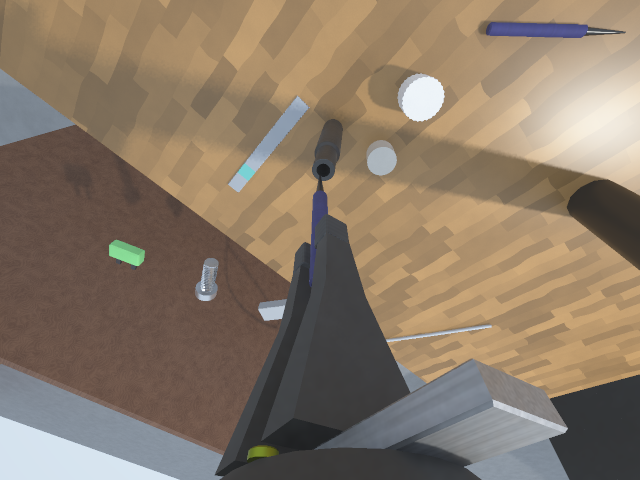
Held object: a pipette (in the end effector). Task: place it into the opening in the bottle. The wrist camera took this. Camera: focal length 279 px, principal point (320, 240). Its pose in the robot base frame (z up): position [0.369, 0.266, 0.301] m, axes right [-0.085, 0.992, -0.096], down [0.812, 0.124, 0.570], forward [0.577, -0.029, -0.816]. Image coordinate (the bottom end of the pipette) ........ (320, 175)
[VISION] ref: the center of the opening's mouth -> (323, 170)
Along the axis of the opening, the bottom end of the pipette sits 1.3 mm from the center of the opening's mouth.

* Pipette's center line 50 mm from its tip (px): (320, 212)
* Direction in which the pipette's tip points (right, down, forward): [0.00, -0.60, 0.80]
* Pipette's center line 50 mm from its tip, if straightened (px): (311, 210)
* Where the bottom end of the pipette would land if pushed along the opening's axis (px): (320, 175)

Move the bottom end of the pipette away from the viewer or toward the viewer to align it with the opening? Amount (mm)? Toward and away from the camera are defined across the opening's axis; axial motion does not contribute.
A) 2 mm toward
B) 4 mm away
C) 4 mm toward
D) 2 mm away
C

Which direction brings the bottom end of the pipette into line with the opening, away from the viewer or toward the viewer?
Toward

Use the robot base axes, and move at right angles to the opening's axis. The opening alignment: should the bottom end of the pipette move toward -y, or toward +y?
+y

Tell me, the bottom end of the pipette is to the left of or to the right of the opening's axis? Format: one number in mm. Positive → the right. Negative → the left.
-1

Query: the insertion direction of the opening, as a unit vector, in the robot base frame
[0.00, 0.00, -1.00]
